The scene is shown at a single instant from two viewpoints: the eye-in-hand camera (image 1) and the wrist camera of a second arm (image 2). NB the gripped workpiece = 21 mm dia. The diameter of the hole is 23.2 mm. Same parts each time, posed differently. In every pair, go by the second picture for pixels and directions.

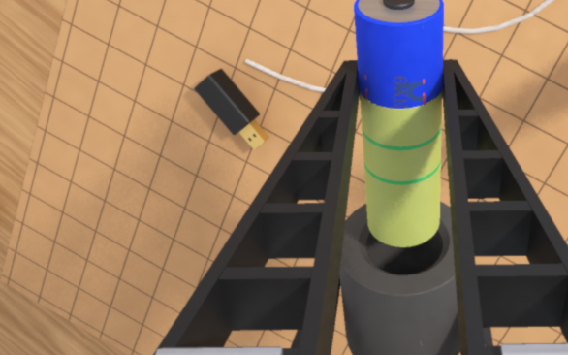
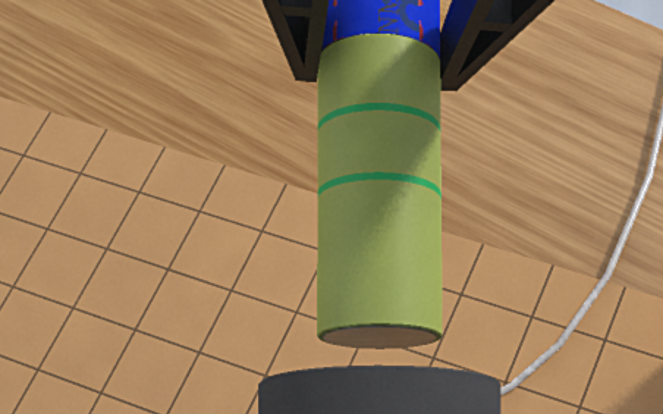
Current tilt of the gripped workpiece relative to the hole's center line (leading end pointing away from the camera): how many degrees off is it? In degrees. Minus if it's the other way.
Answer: 0
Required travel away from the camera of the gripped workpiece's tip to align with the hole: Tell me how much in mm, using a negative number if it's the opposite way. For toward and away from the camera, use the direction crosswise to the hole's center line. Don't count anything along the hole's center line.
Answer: 0
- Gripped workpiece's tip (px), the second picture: (379, 338)
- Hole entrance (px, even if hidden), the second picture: (379, 384)
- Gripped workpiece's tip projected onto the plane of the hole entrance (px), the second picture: (379, 384)
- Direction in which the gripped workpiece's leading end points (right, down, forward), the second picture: [0.01, 1.00, -0.08]

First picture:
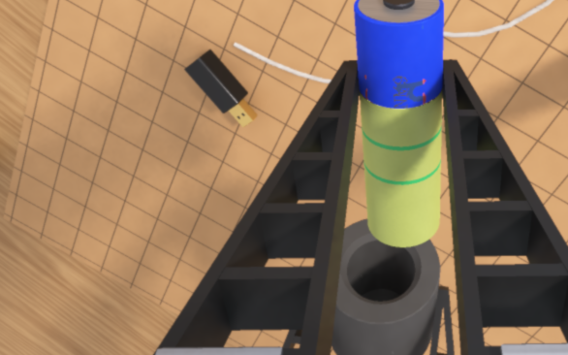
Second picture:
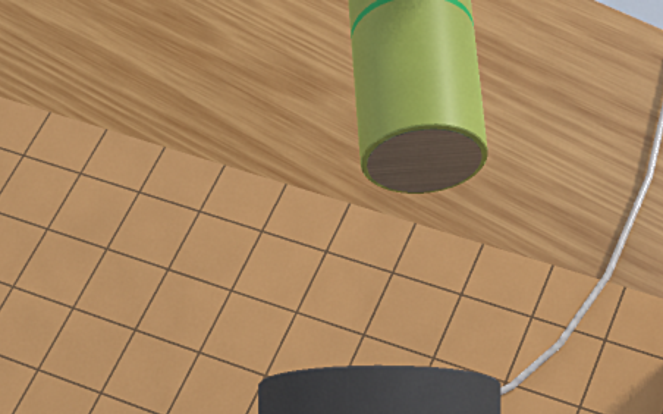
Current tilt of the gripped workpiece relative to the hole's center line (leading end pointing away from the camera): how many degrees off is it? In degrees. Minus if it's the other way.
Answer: -10
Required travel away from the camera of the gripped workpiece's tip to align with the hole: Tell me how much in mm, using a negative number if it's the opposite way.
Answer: 5
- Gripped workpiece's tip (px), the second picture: (424, 162)
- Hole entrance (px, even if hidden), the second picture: (379, 384)
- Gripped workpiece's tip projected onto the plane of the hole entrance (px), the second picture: (425, 379)
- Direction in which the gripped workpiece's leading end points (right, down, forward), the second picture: [0.08, 0.97, -0.25]

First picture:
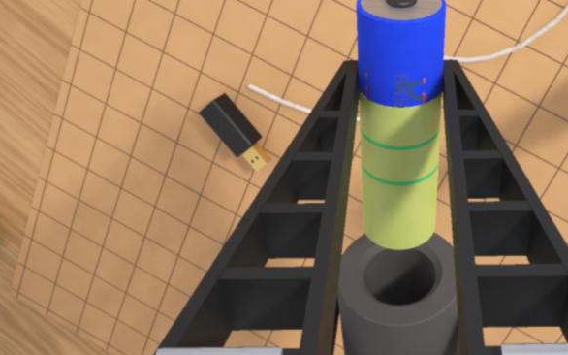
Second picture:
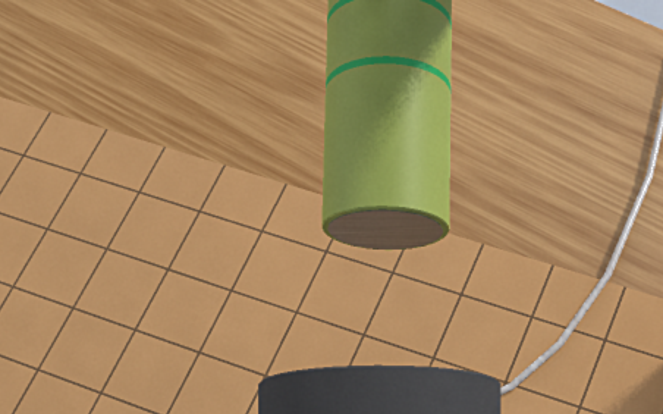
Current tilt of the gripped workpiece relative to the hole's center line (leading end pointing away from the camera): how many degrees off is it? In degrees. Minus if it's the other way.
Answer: -2
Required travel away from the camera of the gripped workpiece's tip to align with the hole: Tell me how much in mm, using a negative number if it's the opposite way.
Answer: 4
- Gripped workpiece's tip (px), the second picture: (385, 231)
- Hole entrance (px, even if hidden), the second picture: (379, 384)
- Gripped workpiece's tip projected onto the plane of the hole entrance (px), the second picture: (386, 381)
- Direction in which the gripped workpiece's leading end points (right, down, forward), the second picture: [-0.02, 0.99, -0.11]

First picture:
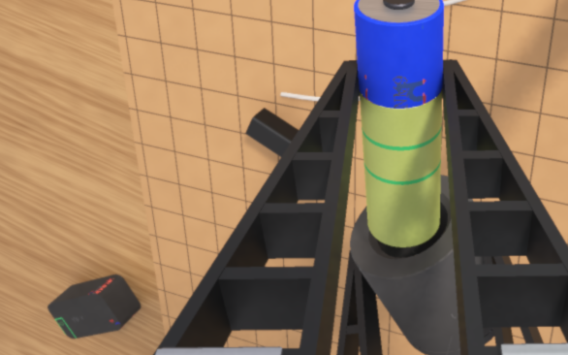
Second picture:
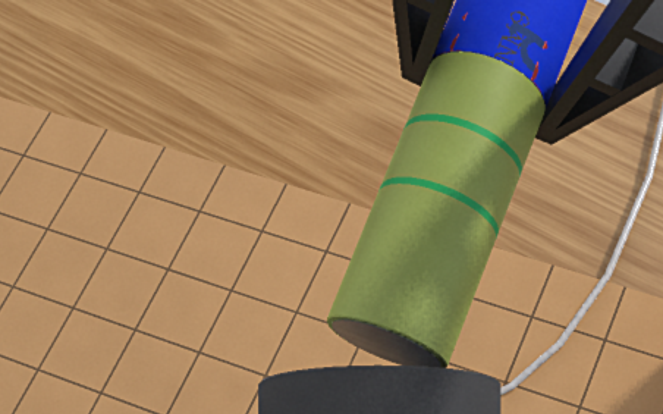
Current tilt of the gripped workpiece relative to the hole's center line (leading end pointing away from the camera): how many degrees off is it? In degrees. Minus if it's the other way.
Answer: -4
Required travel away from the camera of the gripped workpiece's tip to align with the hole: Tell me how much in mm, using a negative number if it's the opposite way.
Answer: 5
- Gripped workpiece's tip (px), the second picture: (386, 346)
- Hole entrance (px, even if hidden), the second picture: (379, 384)
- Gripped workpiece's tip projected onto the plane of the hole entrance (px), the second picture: (386, 380)
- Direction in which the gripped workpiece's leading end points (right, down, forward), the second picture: [-0.35, 0.92, -0.14]

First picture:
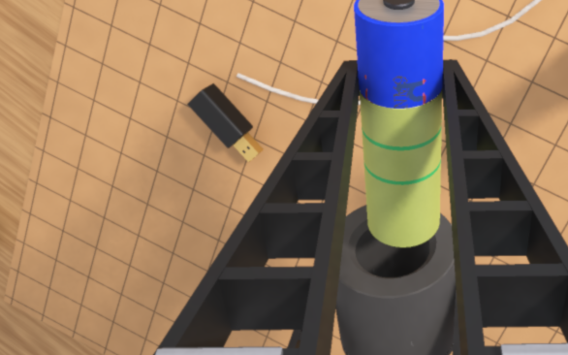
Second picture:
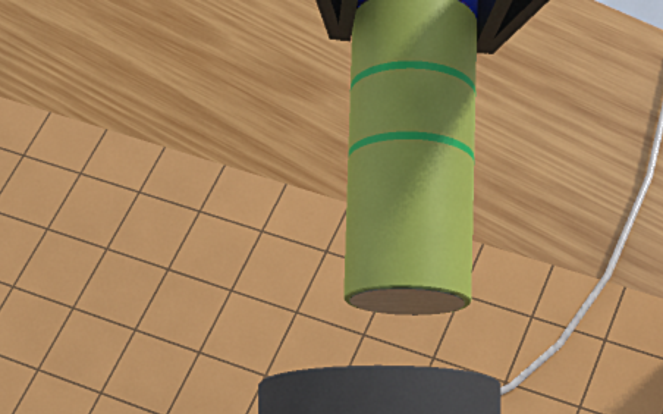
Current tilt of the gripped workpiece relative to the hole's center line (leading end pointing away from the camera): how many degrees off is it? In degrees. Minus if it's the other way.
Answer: 0
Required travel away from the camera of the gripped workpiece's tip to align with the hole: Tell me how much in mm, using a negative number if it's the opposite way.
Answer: 3
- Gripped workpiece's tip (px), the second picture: (407, 302)
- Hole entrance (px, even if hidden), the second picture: (379, 384)
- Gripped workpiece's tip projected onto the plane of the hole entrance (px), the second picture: (407, 381)
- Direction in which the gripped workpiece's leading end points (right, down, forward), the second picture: [-0.03, 1.00, -0.07]

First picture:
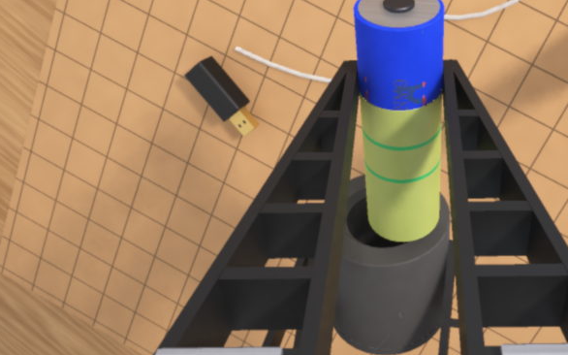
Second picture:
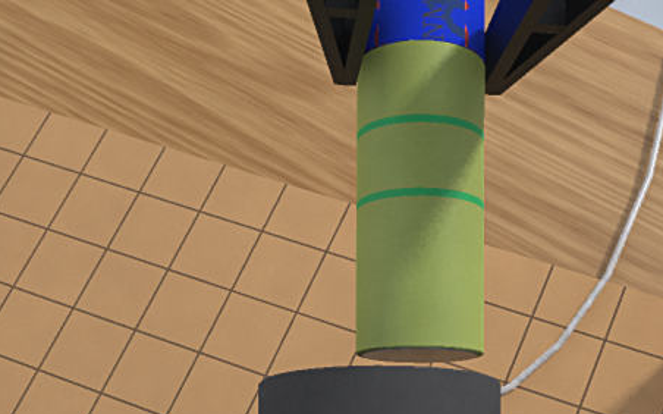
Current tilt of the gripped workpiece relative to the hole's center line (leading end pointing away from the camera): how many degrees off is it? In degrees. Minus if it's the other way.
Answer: 3
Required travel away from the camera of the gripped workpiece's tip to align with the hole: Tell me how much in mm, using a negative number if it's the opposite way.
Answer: 3
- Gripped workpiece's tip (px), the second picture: (419, 356)
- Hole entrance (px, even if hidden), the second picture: (379, 384)
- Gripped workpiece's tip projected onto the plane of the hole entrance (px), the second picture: (419, 381)
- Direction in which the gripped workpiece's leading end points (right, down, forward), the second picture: [0.00, 1.00, -0.02]
